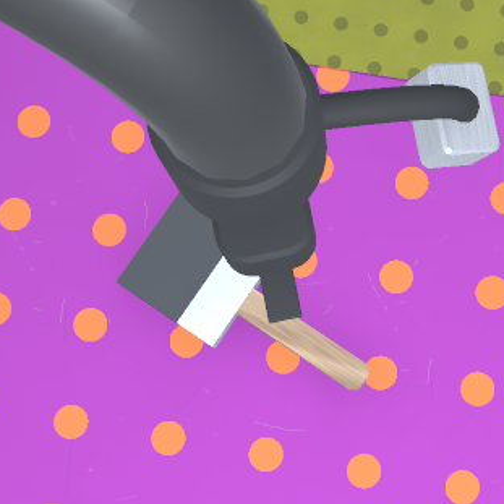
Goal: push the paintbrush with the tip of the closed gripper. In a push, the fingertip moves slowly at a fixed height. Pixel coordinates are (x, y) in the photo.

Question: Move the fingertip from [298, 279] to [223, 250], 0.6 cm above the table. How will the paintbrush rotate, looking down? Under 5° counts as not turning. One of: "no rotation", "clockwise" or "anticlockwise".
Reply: anticlockwise
